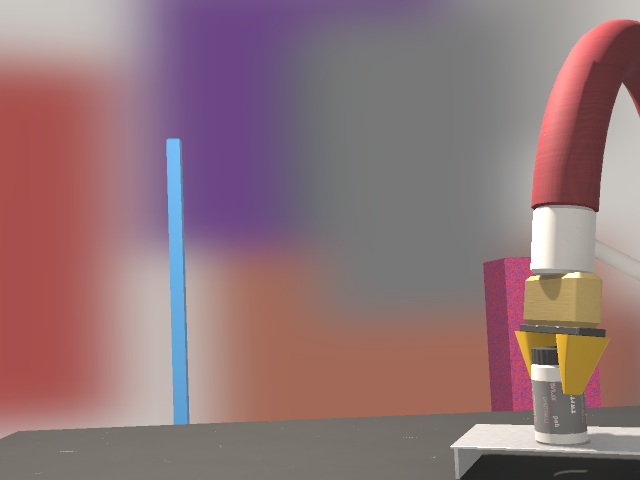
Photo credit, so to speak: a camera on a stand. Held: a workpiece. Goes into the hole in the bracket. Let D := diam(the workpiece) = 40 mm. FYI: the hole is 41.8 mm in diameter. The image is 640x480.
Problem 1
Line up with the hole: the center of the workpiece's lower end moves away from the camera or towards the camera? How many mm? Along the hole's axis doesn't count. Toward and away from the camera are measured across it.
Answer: Hard to tell from this view: probably between 9.0 mm towards and 9.0 mm away. A closer look or another angle would help.
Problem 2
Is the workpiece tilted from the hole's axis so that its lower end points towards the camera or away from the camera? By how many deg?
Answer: 0 degrees
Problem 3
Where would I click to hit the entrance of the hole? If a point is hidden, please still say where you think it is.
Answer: (564, 440)
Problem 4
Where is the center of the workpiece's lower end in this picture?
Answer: (561, 441)
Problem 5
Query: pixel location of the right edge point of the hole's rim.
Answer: (591, 441)
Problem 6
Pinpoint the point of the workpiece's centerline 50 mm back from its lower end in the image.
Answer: (557, 378)
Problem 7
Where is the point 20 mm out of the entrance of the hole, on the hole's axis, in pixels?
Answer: (562, 415)
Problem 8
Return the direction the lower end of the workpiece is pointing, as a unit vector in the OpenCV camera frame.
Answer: [0.04, 1.00, -0.08]
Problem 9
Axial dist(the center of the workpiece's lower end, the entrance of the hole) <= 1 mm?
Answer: Yes
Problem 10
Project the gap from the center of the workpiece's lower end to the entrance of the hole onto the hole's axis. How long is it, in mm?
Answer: 0.2 mm
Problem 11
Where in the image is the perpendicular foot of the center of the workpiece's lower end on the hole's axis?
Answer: (564, 440)
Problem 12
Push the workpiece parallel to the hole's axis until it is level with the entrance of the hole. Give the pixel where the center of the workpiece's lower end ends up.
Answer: (561, 441)
